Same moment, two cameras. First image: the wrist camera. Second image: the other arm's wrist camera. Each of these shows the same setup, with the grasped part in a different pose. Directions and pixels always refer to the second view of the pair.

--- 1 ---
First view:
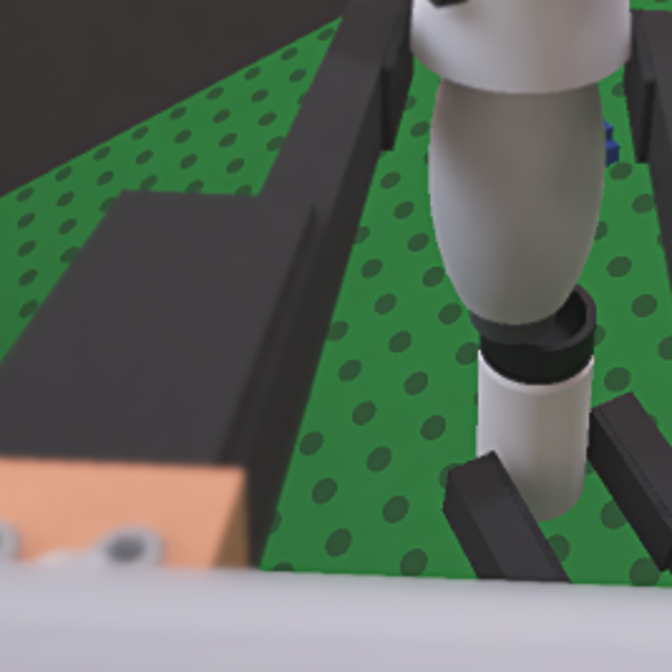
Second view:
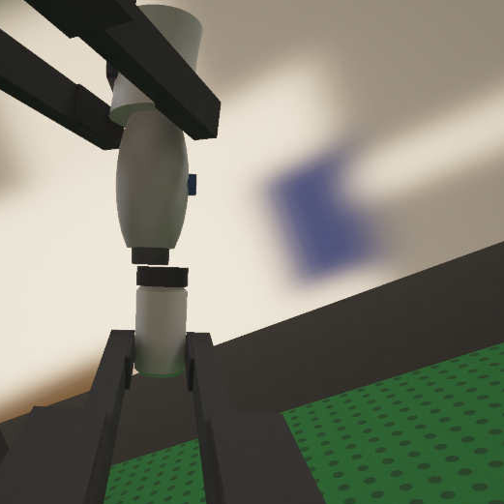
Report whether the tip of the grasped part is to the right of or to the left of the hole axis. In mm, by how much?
4.7 mm left
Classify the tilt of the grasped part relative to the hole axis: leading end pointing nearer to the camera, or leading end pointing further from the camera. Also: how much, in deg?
0.1 degrees nearer
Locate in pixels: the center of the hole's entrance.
[162, 266]

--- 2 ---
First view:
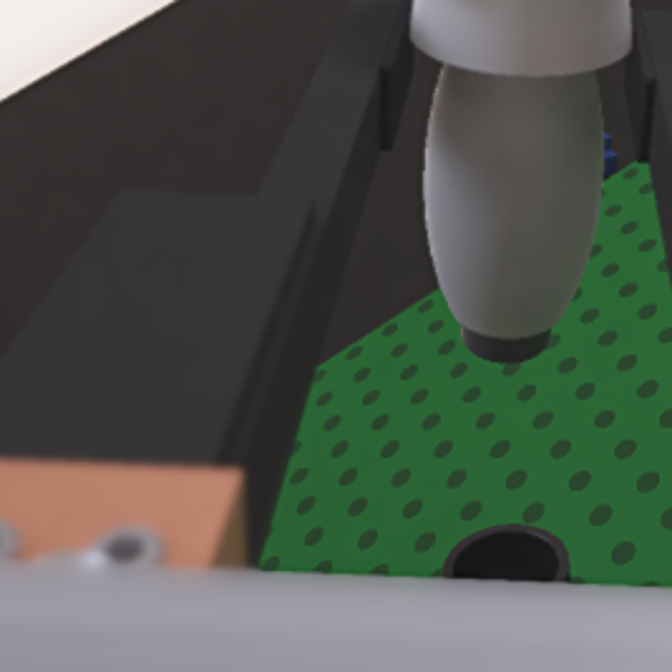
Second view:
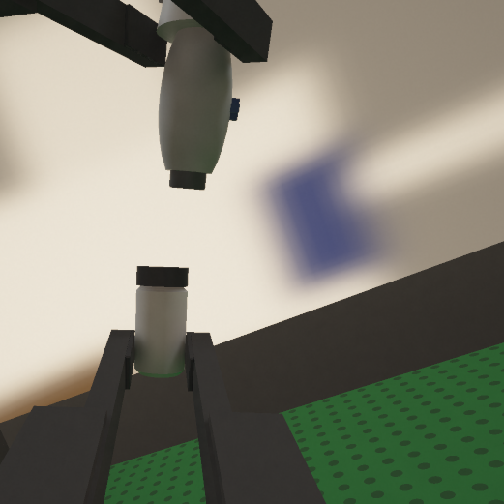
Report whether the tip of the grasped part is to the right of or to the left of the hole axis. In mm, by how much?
8.2 mm right
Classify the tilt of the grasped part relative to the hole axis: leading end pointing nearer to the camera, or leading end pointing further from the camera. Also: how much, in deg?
9.6 degrees further
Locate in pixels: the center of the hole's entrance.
[162, 266]

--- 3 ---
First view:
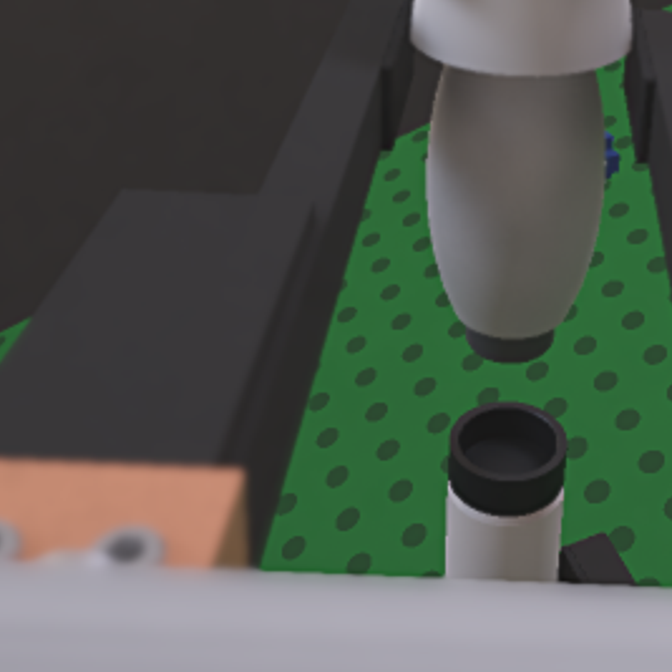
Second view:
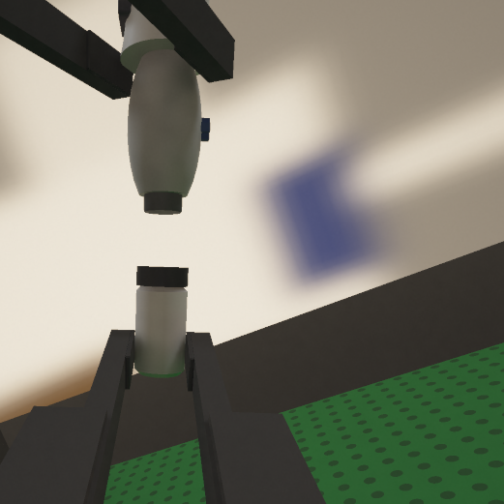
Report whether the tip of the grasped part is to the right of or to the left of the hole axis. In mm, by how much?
0.6 mm left
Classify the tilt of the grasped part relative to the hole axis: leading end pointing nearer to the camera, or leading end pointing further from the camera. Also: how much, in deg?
0.3 degrees nearer
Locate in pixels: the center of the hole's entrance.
[162, 266]
